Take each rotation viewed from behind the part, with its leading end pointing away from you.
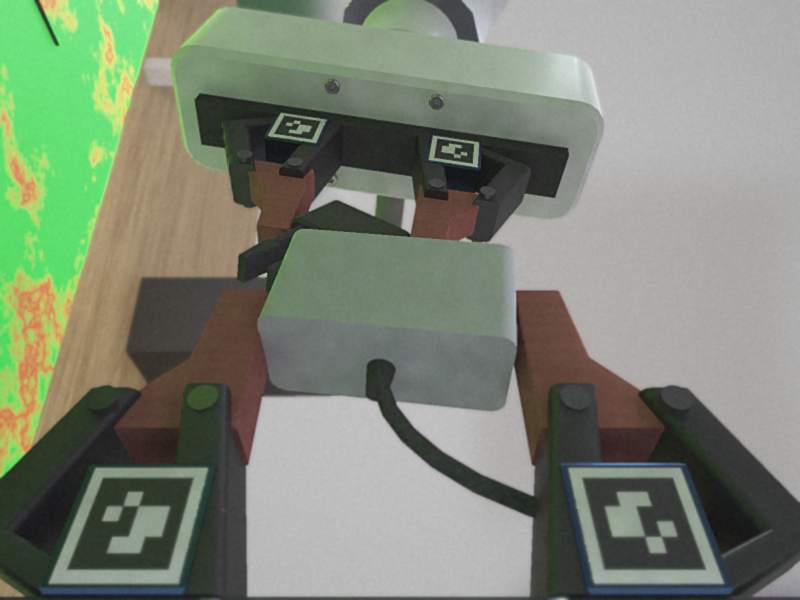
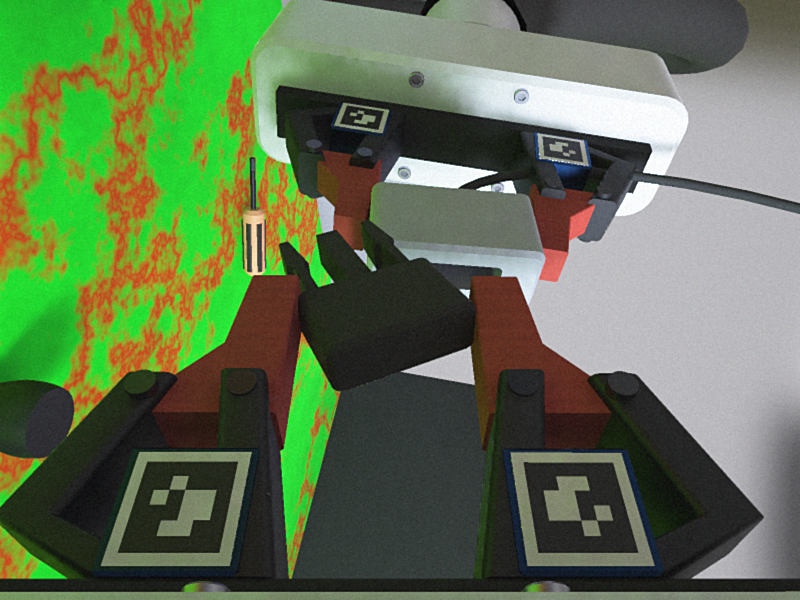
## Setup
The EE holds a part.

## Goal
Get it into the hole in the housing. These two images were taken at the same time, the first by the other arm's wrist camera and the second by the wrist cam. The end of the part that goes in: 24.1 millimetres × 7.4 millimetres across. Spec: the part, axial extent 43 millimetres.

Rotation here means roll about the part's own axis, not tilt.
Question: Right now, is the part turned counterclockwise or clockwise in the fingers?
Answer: Counterclockwise

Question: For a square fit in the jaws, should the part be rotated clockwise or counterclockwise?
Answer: Clockwise
